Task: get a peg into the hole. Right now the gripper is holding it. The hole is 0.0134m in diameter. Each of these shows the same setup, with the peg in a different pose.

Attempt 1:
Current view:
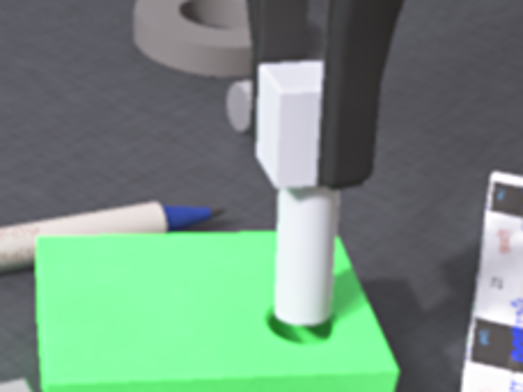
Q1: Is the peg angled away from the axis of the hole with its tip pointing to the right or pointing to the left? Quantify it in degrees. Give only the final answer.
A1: 6.5° right
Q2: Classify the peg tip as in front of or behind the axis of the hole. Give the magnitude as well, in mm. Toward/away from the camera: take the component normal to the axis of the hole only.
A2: 2.0 mm behind
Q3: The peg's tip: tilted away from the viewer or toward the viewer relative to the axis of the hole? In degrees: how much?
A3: 7.6° toward
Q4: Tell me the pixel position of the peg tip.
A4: (302, 311)
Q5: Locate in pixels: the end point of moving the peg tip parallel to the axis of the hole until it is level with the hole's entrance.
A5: (302, 315)
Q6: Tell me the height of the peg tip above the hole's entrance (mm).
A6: 1.1

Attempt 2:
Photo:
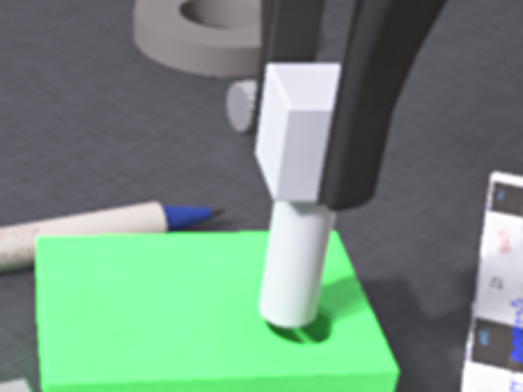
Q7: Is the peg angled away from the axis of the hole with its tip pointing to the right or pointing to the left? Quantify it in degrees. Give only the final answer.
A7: 0.0°
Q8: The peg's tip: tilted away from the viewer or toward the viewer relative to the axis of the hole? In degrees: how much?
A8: 0.0°
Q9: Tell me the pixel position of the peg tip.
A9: (287, 309)
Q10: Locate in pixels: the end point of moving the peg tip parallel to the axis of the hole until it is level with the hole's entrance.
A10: (285, 320)
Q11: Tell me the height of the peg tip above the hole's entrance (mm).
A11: 2.7

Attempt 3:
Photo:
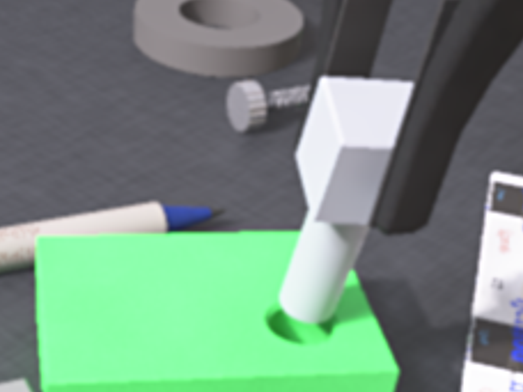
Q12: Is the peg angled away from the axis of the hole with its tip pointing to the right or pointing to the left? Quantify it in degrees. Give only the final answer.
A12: 7.3° left
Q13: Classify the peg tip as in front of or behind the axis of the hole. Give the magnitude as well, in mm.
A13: 1.9 mm behind
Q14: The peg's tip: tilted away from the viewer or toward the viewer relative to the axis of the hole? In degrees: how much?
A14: 11.2° away
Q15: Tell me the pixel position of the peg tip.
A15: (307, 301)
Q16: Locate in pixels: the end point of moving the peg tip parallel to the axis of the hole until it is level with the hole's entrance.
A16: (304, 316)
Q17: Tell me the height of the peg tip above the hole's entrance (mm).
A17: 3.8

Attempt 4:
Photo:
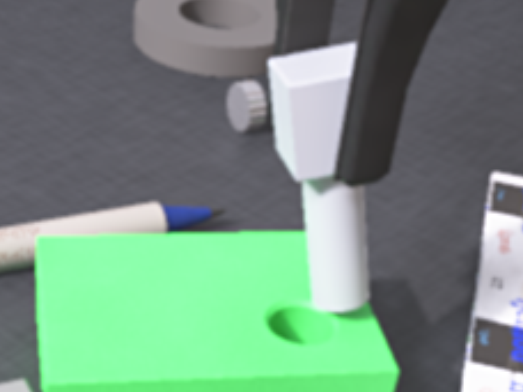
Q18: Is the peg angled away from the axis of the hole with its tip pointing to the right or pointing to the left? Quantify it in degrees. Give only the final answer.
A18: 13.7° right
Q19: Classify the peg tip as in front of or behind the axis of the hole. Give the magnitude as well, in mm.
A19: 5.2 mm behind
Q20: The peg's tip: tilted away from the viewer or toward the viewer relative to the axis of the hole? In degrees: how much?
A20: 4.9° toward
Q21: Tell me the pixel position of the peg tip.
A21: (340, 297)
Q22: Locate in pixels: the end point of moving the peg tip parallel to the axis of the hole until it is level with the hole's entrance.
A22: (337, 313)
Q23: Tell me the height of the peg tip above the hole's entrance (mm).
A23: 3.9

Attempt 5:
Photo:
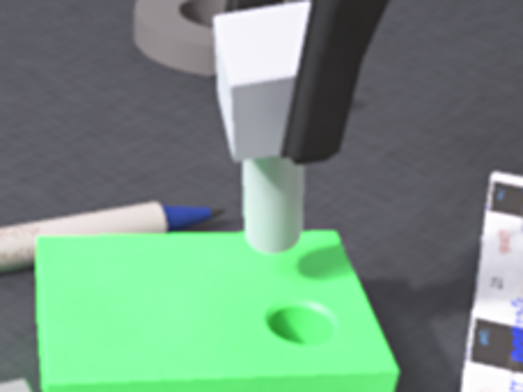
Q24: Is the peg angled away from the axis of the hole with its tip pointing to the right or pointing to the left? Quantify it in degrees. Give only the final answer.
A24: 5.4° right
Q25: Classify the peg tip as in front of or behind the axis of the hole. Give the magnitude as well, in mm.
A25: 10.4 mm behind
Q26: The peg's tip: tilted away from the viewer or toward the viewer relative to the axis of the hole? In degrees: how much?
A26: 18.3° away
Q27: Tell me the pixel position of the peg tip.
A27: (273, 232)
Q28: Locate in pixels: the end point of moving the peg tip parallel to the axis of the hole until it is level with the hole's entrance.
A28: (265, 286)
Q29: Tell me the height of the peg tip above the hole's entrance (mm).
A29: 13.3

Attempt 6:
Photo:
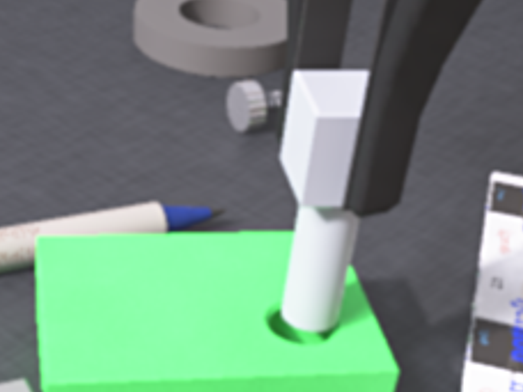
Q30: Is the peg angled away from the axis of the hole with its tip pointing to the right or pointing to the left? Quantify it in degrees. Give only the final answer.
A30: 0.1° left
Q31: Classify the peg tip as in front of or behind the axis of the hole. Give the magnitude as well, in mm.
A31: 1.0 mm behind
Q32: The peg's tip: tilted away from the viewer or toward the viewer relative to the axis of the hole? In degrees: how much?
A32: 0.1° toward
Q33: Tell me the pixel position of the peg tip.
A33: (309, 313)
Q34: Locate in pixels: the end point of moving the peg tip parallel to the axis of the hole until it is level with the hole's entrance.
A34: (308, 320)
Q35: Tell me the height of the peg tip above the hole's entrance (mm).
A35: 1.6

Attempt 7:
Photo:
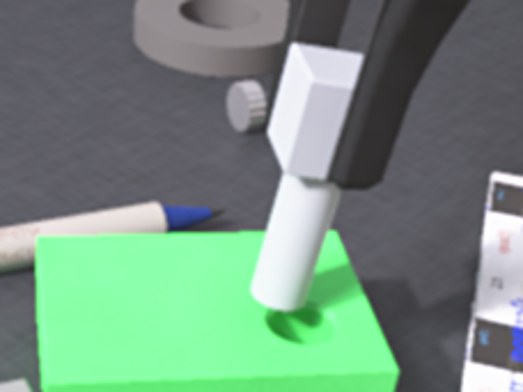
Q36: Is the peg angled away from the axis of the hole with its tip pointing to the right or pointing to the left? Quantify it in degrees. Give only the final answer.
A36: 6.6° left
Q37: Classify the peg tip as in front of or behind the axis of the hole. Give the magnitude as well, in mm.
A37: 3.2 mm behind
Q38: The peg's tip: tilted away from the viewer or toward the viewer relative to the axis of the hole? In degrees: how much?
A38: 4.9° toward
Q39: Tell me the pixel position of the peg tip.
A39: (278, 294)
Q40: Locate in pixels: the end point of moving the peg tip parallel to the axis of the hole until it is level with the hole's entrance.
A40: (276, 308)
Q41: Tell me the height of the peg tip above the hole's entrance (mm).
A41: 3.4

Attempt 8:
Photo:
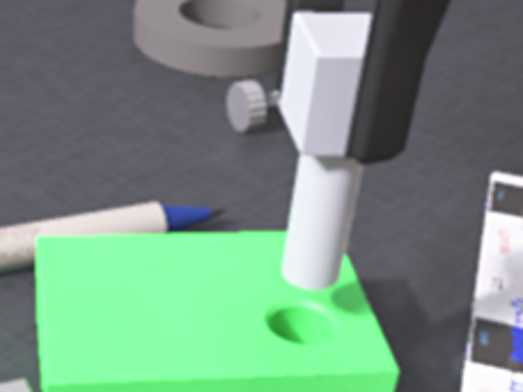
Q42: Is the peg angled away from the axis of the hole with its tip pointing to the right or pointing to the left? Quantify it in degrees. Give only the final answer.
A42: 0.0°
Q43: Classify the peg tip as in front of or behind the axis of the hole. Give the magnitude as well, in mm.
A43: 0.0 mm
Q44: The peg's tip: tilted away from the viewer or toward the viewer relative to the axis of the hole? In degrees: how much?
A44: 0.0°
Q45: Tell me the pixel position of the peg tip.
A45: (310, 272)
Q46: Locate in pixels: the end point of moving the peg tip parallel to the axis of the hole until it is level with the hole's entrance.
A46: (301, 321)
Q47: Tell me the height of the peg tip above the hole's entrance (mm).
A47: 11.9
